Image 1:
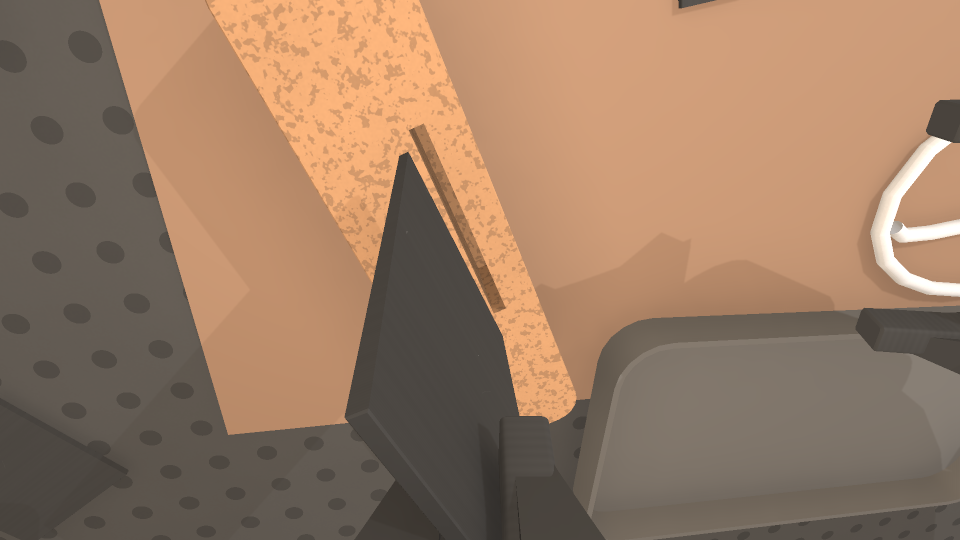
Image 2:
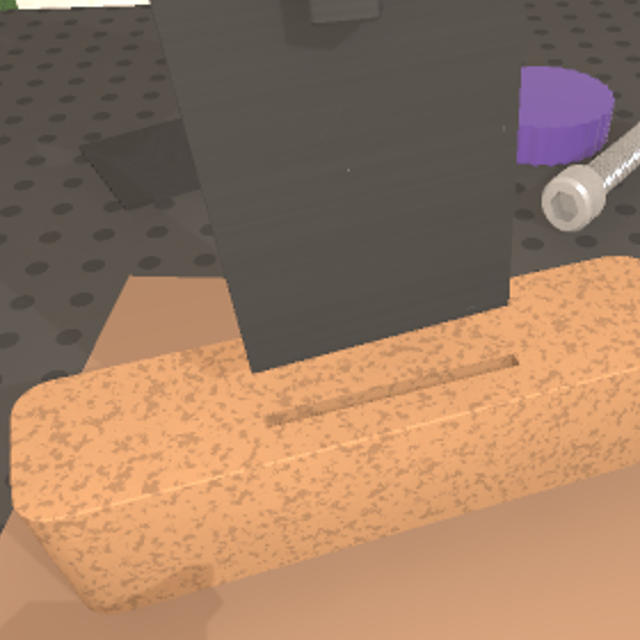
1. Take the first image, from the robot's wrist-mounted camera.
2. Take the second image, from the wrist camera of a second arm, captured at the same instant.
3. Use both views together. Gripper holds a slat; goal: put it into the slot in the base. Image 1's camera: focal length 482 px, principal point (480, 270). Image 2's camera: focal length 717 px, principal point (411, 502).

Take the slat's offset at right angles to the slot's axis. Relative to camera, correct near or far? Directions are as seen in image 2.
Near

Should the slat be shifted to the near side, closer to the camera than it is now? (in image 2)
Yes

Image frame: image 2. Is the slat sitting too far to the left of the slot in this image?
Yes

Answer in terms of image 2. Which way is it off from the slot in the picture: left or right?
Left

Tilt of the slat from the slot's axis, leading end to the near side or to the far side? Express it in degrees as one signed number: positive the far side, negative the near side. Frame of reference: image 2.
-4

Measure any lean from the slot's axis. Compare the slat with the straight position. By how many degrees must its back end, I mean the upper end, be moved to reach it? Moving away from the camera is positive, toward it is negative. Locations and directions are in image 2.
-4°

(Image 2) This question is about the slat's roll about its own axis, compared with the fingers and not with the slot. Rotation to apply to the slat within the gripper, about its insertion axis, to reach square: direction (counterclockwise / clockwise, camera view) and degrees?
clockwise, 23°

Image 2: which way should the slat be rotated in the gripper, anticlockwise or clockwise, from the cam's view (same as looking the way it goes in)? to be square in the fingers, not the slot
clockwise

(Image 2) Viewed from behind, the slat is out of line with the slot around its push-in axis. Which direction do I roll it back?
Clockwise

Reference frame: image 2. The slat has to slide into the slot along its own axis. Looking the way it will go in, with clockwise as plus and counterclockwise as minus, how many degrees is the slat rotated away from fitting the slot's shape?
-2°

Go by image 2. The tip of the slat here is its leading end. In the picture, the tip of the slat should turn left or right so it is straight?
left

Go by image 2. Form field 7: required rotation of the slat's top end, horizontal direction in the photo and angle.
Right, 2°
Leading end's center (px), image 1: (456, 255)
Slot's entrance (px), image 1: (462, 228)
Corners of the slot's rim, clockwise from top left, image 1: (408, 130), (423, 123), (506, 308), (493, 313)
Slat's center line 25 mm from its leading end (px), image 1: (462, 316)
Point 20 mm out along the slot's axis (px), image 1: (473, 261)
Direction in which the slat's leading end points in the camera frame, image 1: [-0.09, -0.49, 0.87]
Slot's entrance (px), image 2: (395, 389)
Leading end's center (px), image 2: (383, 336)
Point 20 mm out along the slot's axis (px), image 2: (392, 309)
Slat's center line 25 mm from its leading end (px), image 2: (371, 213)
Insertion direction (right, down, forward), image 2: [0.01, 0.61, 0.79]
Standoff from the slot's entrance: 11.5 mm
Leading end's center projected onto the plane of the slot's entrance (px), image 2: (385, 379)
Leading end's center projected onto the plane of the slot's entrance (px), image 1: (451, 236)
